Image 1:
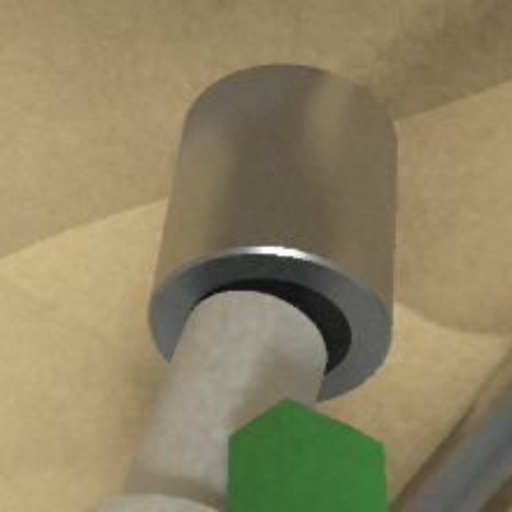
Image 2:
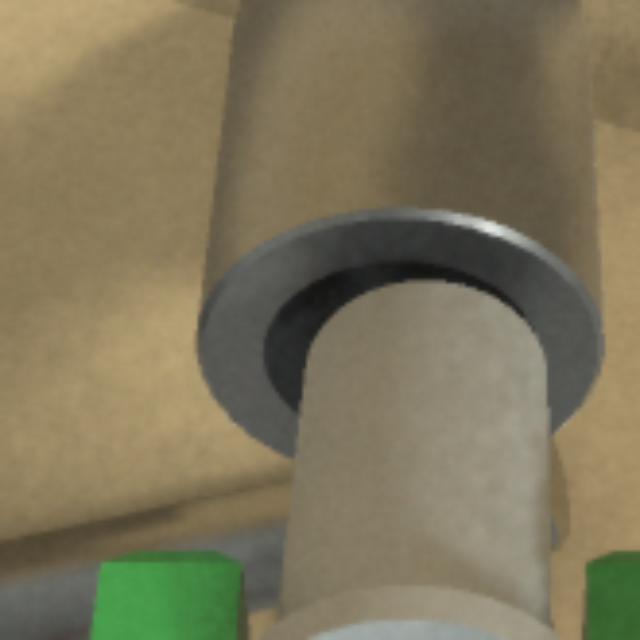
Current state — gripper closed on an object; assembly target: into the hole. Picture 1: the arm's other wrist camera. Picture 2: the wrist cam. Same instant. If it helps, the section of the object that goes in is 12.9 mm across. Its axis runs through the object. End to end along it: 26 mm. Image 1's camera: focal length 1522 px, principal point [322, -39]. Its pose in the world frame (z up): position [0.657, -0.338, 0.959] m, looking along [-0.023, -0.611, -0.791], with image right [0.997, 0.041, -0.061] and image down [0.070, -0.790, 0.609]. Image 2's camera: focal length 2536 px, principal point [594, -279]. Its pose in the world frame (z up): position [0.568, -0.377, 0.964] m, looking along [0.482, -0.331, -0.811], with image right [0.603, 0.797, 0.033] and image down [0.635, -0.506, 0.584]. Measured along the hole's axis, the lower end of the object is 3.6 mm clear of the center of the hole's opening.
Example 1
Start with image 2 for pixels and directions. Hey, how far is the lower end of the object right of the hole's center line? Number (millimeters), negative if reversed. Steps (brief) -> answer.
Tip at [426, 378], hole at [401, 356]
Gap along the axis ≈ 3.6 mm
Pushed straight in, it lands at [427, 326]
Its miss has a component of 25.9 px right
Scale that way ≈ 18.31 px/mm
Offset = 25.9 / 18.31 = 1.4 mm
=> 1.4
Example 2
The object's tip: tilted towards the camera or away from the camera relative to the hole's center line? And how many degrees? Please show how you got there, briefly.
If it were straight, the object would be seen about 50° from end-on
It's seen about 40° from end-on
Its rear end leans 50 - 40 = 10° towards the camera, so its tip points away from the camera
=> 10° away
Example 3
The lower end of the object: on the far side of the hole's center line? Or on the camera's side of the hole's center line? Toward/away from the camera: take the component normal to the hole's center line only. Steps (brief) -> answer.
Image 2: tip at [426, 378], hole at [401, 356]
Image 1: tip at [255, 346], hole at [268, 333]
Let g be the gap along the axis, d the offset away from image 2's camera, and s the offset to the right in image 2
s ≈ 1.4 mm
In image 2 it looks 1.1 mm out along the axis: 0.76 g + 0.65 d = 1.1
In image 1 it looks -1.1 mm across the axis (right is positive): 0.79 d + 0.61 s = -1.1
Solving: g = 3.6 mm, d = -2.5 mm
=> Camera's side
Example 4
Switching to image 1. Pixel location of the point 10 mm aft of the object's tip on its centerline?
[226, 432]
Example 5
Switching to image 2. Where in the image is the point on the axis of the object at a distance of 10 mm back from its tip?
[420, 511]
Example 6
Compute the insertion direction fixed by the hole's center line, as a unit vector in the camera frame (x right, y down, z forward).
[-0.03, -0.58, 0.81]
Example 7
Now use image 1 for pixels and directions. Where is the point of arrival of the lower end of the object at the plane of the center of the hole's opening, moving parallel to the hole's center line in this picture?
[259, 313]
